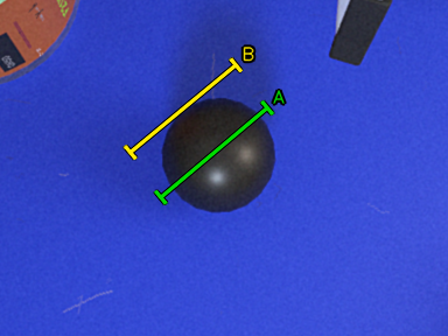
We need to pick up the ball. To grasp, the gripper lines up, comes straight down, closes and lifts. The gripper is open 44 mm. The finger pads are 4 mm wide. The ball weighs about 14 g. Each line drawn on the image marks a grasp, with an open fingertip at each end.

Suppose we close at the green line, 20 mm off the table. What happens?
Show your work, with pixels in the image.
Open fingertips: [160, 197] and [267, 107]
Way in: clear.
The fingers overlap it by 16 mm from their tips.
Width at the pads: 34 mm
Once gripped, the pads press on it about 10° from head-on.
Weight: about 14 g
Center of mass: [218, 156], 2 mm horizontally from the middle of where it's gripped
The pads can hold that.
Answer: It's held firmly, and lifts cleanly.
